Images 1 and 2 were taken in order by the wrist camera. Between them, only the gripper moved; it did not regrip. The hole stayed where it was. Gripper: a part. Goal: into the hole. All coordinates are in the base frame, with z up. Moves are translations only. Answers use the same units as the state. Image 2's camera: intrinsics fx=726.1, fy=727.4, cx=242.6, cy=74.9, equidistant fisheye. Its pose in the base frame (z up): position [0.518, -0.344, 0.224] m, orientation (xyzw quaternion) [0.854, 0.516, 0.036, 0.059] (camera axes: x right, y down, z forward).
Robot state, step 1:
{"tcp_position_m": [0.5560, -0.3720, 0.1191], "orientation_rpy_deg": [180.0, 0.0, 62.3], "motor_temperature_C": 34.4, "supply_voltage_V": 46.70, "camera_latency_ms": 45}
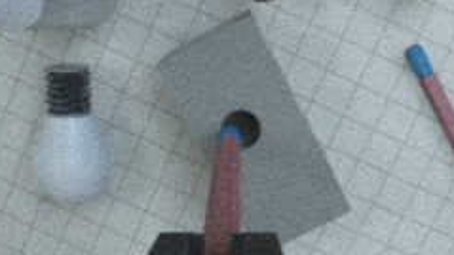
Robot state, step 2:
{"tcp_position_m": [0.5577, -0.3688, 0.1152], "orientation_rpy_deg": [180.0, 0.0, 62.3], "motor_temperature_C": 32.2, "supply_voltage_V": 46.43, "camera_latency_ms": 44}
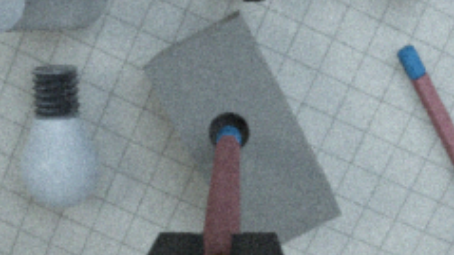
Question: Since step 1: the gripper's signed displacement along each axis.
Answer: [0.0017, 0.0032, -0.0039]
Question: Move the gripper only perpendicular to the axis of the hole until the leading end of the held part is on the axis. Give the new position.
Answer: [0.5568, -0.3683, 0.1152]
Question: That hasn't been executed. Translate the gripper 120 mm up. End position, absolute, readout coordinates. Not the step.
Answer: [0.5577, -0.3688, 0.2352]
